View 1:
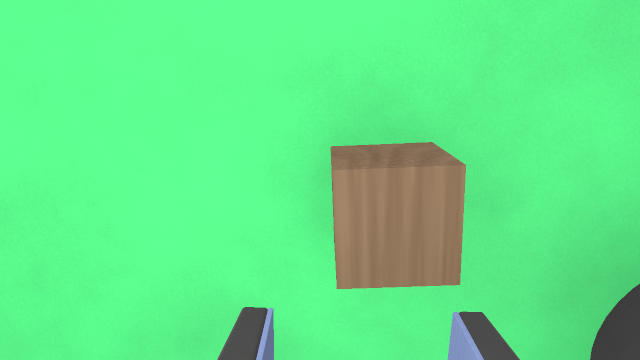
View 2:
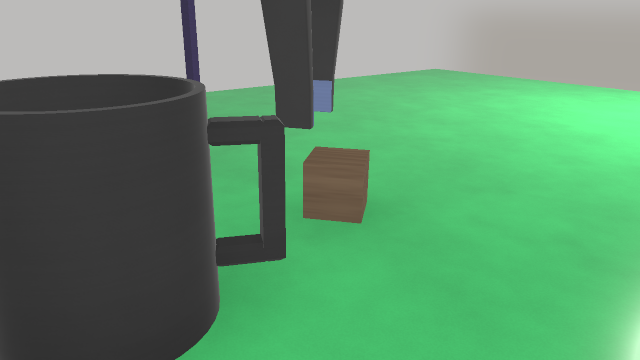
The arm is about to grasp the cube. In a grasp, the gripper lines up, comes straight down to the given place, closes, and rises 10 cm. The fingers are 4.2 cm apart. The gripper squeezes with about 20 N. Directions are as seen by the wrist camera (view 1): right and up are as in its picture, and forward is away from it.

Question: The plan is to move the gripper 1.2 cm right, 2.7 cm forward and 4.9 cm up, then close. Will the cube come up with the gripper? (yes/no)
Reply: yes
